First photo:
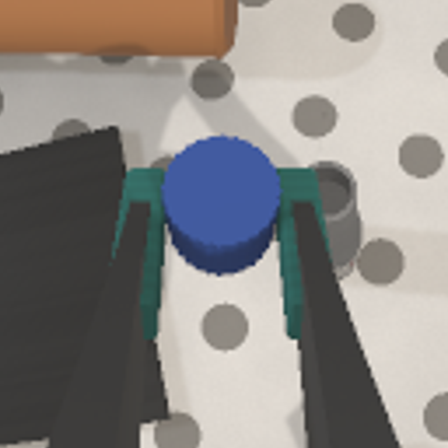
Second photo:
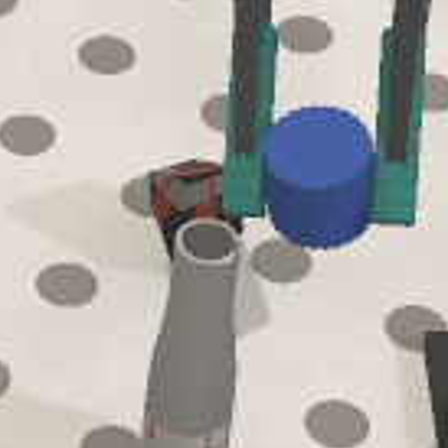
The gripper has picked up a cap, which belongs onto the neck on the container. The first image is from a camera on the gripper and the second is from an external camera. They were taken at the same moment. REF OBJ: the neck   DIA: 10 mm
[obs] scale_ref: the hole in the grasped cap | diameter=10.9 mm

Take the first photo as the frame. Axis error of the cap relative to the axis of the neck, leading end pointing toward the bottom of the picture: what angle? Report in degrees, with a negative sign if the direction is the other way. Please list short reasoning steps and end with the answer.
Leading end at (221, 224)
10 mm back along its center line: (221, 201)
If it were straight, that would be at (211, 210)
The difference has a component of 8.6 px toward the top of the picture
At about 6.89 px/mm, that's 8.6 / 6.89 = 1.2 mm
Its back end leans asin(1.2 / 10) = 7° that way, so its leading end points toward the bottom of the picture
=> 7
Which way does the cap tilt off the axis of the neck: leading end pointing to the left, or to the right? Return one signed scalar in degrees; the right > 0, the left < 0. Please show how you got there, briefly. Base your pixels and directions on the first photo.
Leading end at (221, 224)
10 mm back along its center line: (221, 201)
If it were straight, that would be at (211, 210)
The difference has a component of 9.4 px to the right
At about 7.02 px/mm, that's 9.4 / 7.02 = 1.3 mm
Its back end leans asin(1.3 / 10) = 7° that way, so its leading end points to the left
=> -7
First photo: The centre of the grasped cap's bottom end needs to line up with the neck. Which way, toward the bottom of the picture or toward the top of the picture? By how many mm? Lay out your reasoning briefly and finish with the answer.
Leading end at (221, 224), neck at (326, 190)
Gap along the axis ≈ 4.8 mm
Pushed straight on, it lands at (225, 231)
Its miss has a component of 37.3 px toward the bottom of the picture
Scale that way ≈ 6.13 px/mm
Offset = 37.3 / 6.13 = 6.1 mm
=> up, 6.1 mm
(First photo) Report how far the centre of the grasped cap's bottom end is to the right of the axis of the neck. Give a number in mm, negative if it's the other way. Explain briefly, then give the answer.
Leading end at (221, 224), neck at (326, 190)
Gap along the axis ≈ 4.8 mm
Pushed straight on, it lands at (225, 231)
Its miss has a component of 101.6 px to the left
Scale that way ≈ 6.27 px/mm
Offset = 101.6 / 6.27 = 16.2 mm
=> -16.2
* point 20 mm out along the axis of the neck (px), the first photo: (325, 153)
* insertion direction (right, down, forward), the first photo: [0.13, 0.28, 0.95]
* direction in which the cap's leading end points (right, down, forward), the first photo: [-0.01, 0.40, 0.92]
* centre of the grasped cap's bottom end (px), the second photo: (322, 208)
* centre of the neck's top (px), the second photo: (207, 240)
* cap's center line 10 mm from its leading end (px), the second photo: (319, 166)
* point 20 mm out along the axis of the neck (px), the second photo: (218, 148)
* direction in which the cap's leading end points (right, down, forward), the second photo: [0.17, 0.64, 0.75]
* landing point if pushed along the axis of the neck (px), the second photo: (318, 229)
